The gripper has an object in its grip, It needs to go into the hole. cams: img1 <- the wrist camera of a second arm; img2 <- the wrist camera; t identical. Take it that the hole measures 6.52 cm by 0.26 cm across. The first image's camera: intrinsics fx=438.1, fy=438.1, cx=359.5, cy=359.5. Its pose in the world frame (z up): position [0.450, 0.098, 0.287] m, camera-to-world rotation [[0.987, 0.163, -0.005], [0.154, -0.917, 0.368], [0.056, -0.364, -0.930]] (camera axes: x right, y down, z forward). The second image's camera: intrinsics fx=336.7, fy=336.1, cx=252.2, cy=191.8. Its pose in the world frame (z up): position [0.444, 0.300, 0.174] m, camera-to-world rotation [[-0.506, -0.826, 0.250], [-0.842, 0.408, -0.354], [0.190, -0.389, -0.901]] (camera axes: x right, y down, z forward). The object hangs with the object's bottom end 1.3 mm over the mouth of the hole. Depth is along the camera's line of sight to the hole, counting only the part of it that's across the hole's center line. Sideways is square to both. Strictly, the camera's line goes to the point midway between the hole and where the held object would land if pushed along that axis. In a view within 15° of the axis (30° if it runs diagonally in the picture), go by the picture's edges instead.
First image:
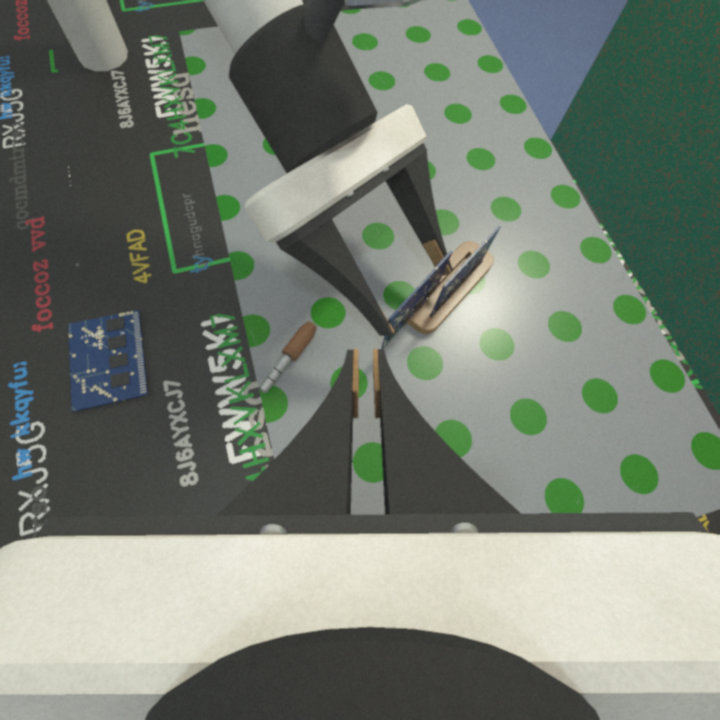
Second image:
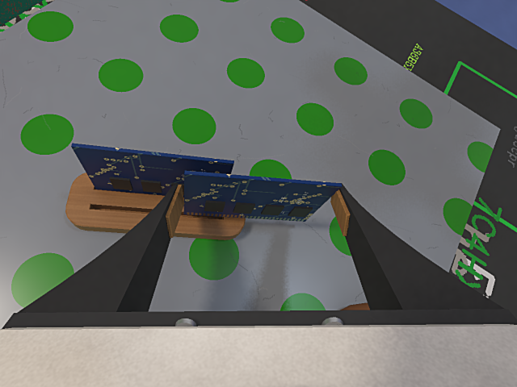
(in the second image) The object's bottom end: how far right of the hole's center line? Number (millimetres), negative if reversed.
44.3
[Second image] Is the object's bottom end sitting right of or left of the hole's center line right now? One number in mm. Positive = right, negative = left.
44.3
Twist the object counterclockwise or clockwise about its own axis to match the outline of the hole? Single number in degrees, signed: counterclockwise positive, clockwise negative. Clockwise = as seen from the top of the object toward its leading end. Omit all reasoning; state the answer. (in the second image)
-1
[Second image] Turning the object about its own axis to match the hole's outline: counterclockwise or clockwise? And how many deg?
clockwise, 1 deg
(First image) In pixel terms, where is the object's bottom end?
[409, 318]
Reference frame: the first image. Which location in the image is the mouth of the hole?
[445, 279]
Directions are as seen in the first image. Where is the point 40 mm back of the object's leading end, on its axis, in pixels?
[420, 289]
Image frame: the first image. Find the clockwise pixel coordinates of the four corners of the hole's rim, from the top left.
[469, 251], [471, 253], [420, 308], [417, 306]
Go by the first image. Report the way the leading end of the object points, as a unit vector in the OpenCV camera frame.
[-0.06, 0.37, 0.93]
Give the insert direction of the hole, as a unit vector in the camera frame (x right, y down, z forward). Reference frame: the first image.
[-0.06, 0.36, 0.93]
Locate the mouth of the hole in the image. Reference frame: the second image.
[158, 211]
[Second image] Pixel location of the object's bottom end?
[246, 216]
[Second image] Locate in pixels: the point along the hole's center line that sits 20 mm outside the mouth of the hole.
[156, 196]
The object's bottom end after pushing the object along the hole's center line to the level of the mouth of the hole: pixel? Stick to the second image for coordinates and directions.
[245, 217]
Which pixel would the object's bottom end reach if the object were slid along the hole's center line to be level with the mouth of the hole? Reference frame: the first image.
[409, 319]
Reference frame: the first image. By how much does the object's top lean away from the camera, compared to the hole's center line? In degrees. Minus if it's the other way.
0
